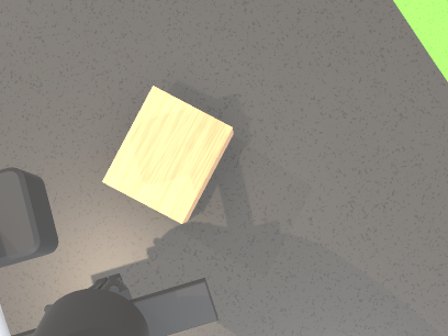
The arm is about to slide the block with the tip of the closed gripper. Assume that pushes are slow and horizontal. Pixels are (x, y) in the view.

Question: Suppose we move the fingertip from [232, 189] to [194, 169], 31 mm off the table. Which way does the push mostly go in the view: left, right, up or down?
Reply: left

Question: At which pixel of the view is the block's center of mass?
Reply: [171, 156]

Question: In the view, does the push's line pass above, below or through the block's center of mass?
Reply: Through it

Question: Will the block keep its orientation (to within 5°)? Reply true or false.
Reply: true
